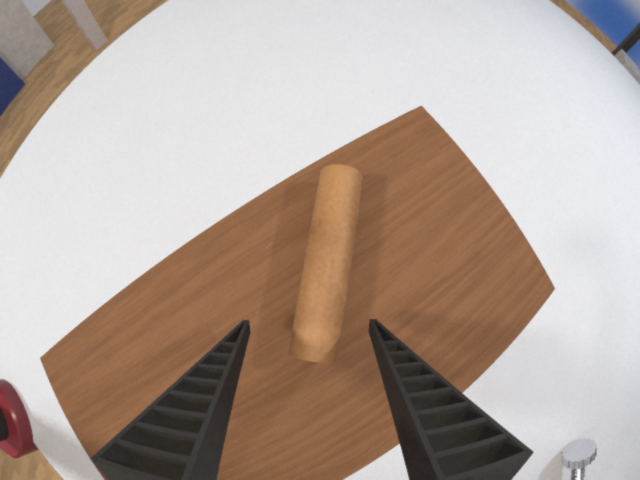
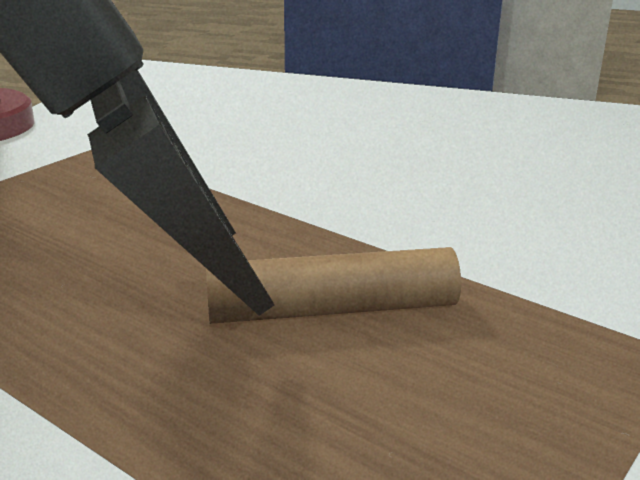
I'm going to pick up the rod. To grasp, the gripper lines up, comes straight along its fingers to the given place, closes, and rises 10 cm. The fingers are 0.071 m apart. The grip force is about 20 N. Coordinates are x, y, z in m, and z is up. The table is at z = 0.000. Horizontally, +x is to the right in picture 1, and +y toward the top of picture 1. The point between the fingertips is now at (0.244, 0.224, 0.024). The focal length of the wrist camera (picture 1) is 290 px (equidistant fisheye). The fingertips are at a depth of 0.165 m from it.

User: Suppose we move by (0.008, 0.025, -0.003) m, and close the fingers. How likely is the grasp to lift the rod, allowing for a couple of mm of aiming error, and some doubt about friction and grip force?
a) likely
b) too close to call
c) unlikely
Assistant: a

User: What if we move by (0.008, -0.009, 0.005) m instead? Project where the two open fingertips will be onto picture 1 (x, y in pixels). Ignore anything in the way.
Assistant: (261, 342) and (383, 339)

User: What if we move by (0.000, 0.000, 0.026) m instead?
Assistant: (239, 328) and (379, 327)
